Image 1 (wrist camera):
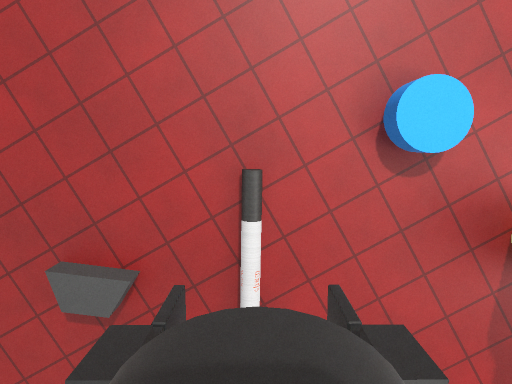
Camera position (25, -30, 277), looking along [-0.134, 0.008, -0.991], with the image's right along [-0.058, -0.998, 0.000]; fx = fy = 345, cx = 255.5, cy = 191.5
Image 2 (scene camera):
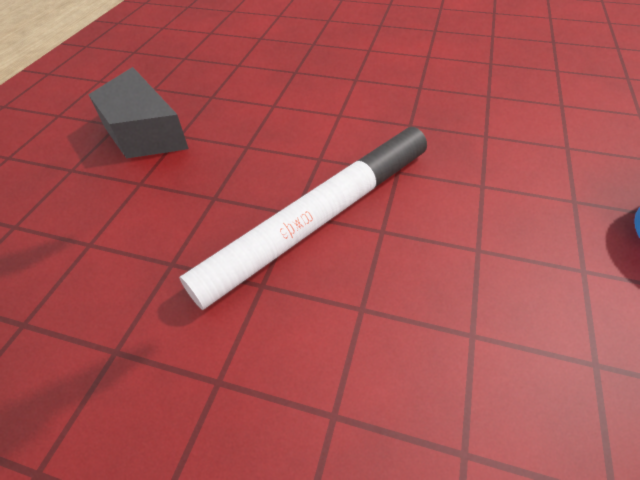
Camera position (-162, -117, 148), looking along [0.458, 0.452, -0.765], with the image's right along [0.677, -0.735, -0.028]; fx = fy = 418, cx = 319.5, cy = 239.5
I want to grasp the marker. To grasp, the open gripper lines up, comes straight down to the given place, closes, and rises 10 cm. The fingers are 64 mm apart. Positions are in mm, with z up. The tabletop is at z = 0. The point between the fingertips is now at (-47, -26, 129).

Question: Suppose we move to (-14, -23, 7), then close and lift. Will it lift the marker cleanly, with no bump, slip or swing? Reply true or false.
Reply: true
